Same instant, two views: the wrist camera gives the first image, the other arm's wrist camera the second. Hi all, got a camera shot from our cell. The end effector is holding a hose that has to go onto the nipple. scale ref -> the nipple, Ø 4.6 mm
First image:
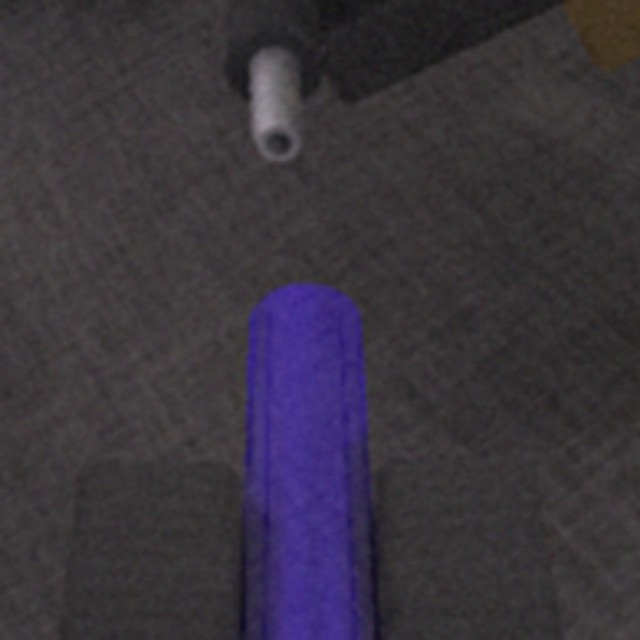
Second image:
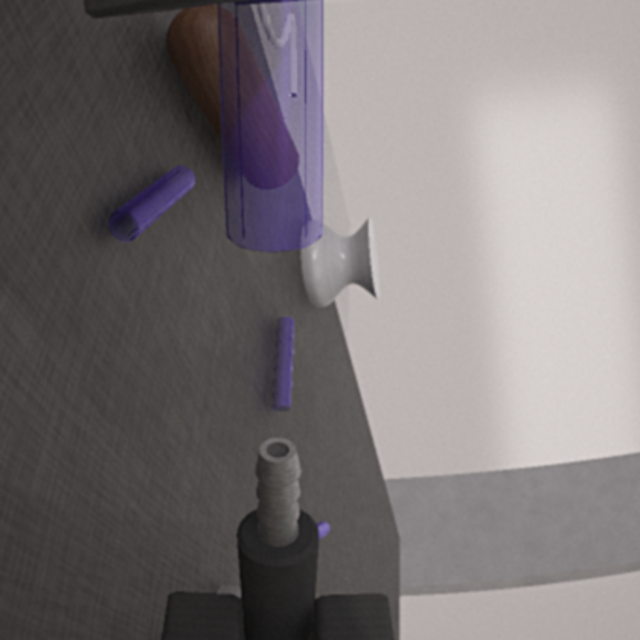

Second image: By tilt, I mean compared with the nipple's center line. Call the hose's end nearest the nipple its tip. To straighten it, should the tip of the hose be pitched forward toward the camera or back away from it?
The tip should be pitched back away from the camera.
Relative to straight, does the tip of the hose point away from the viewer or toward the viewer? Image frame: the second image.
toward
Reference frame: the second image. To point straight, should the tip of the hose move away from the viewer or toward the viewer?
away
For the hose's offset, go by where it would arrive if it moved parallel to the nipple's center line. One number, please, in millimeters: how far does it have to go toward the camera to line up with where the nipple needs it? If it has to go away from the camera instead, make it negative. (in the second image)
-1.0 mm
